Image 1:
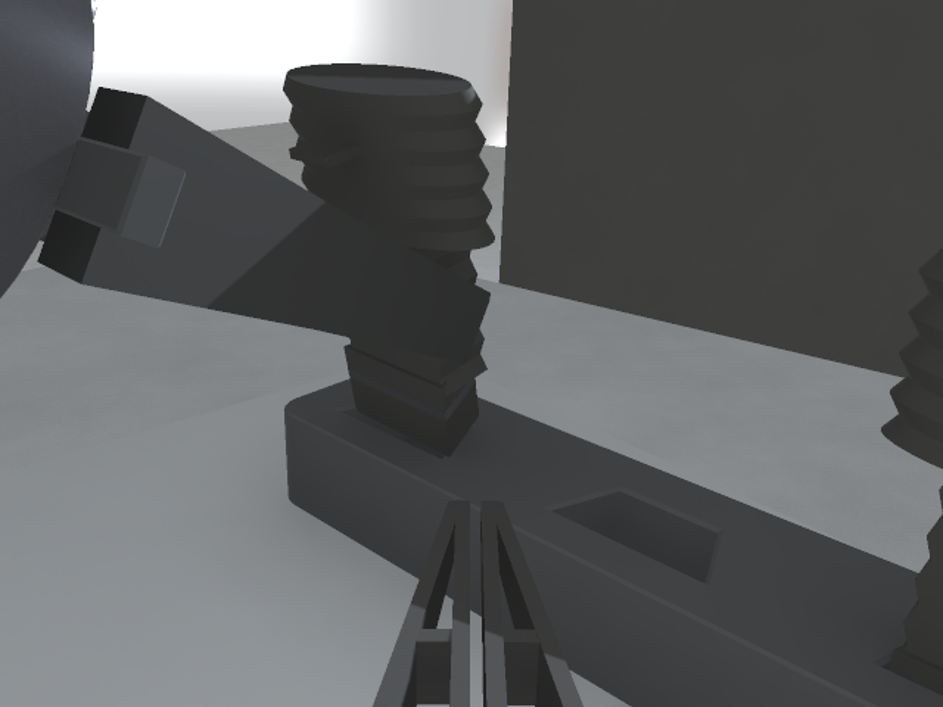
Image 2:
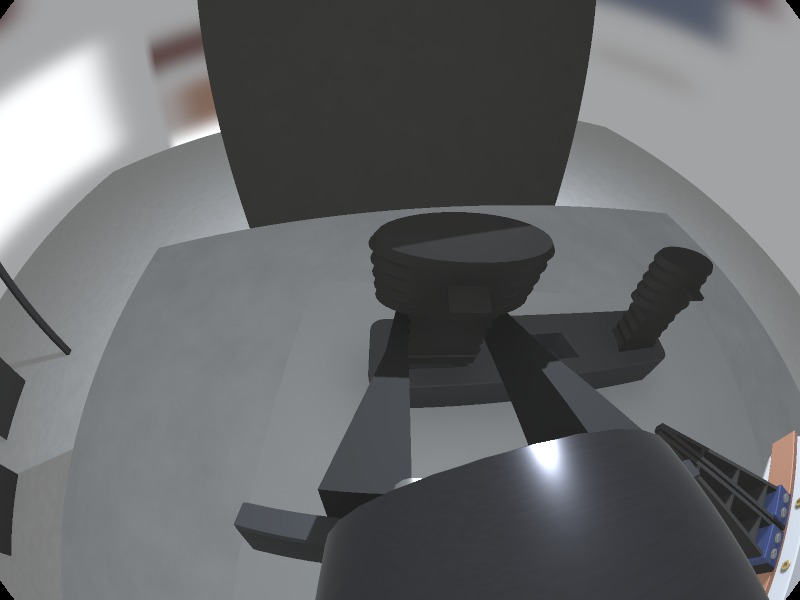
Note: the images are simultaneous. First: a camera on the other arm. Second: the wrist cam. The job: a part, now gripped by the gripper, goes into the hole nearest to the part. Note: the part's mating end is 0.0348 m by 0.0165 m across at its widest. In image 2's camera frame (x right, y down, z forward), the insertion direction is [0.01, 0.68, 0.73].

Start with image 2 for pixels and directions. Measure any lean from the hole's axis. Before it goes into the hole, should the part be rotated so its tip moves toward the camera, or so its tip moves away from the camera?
It should be rotated so its tip moves toward the camera.
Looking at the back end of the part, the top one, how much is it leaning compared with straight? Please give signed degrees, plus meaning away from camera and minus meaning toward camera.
-11°
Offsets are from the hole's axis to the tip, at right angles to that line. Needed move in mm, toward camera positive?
1.0 mm
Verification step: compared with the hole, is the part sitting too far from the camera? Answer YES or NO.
YES
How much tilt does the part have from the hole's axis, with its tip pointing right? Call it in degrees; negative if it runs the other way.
-2
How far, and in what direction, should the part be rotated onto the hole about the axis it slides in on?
2 degrees counterclockwise
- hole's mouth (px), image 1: [412, 420]
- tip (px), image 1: [425, 419]
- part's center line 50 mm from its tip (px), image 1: [397, 238]
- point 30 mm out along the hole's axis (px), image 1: [414, 311]
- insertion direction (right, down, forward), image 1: [-0.04, 0.93, 0.37]
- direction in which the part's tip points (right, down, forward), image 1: [0.10, 0.86, 0.51]
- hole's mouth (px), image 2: [430, 352]
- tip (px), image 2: [438, 349]
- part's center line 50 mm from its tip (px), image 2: [452, 300]
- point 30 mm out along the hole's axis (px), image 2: [434, 315]
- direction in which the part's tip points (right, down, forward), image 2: [0.01, 0.52, 0.85]
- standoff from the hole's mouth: 0.18 cm
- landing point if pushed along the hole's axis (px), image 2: [438, 351]
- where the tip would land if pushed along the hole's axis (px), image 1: [424, 425]
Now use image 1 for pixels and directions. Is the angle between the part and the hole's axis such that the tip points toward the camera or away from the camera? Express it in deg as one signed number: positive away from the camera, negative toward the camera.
8
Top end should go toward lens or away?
away
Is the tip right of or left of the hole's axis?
right
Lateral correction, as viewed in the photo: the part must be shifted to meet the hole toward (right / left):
Left
